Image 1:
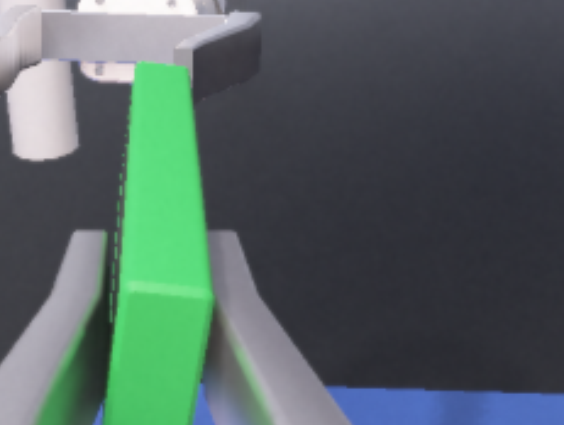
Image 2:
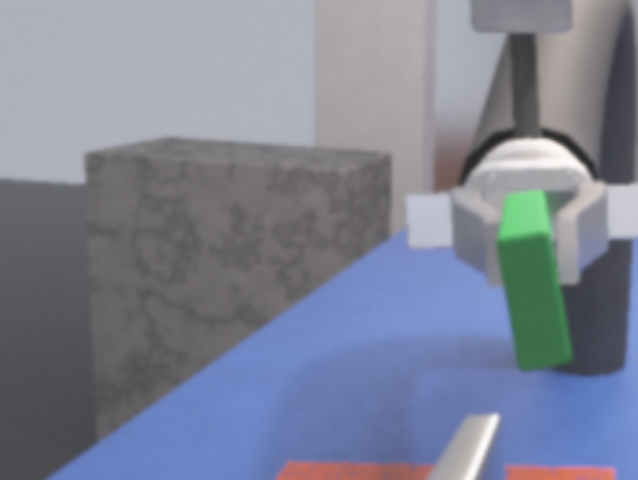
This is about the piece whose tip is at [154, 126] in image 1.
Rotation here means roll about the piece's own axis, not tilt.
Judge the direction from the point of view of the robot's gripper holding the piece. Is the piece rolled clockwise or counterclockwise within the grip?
Clockwise
